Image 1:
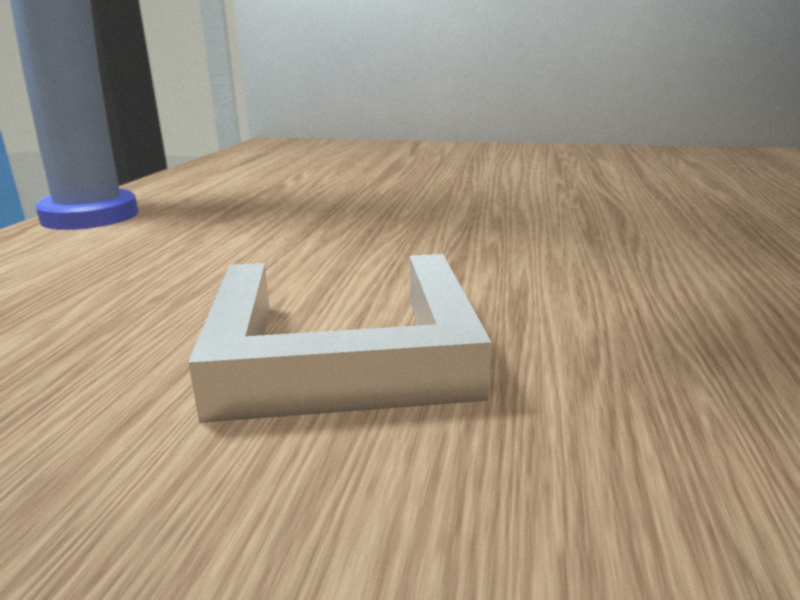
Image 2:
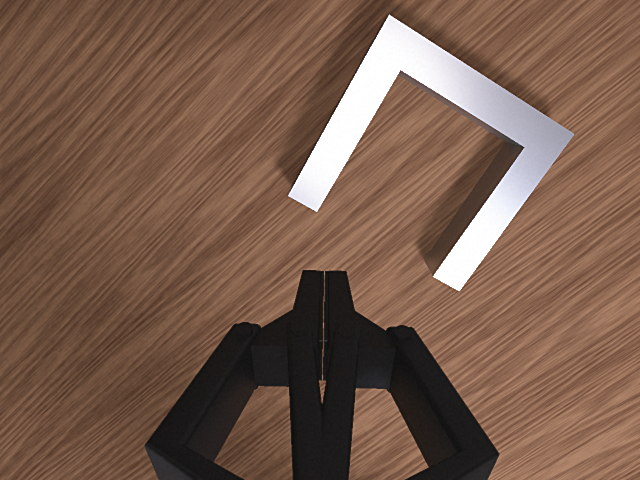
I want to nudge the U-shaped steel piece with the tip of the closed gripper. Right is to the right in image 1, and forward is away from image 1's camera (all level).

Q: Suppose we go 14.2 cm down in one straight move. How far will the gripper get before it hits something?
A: All the way
